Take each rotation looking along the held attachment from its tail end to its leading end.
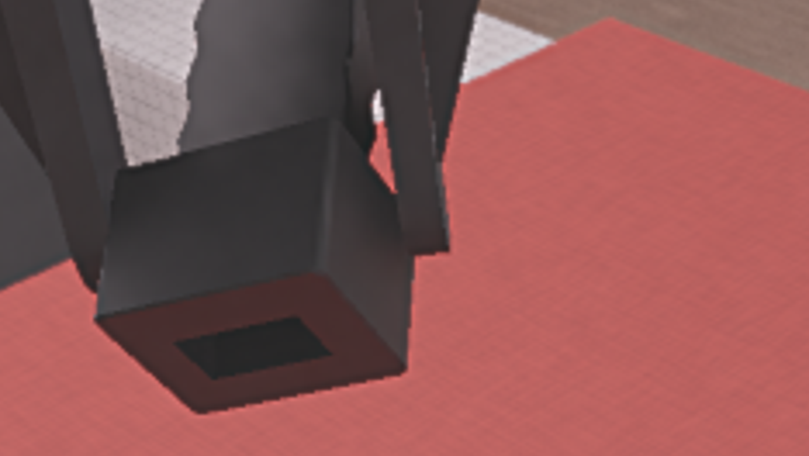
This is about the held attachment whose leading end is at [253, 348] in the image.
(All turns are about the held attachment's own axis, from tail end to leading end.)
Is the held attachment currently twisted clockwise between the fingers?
yes
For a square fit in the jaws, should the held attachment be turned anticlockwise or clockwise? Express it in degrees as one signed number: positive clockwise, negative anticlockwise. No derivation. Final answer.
-19
